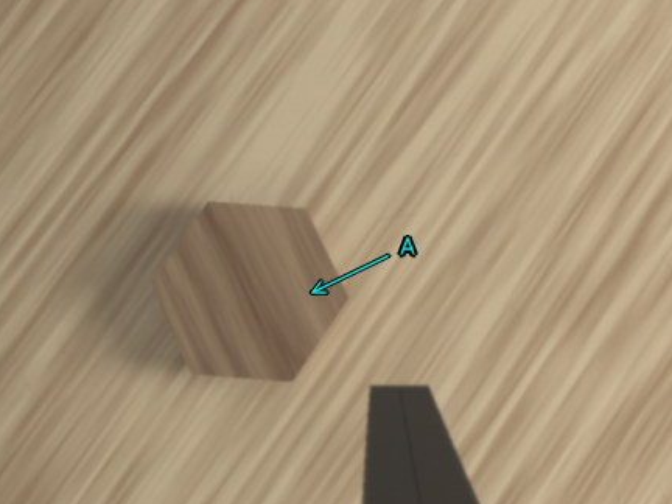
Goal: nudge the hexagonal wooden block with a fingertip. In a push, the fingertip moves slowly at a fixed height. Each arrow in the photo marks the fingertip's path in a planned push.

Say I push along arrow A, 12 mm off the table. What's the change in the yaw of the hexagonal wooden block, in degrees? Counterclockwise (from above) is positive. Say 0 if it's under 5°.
-13
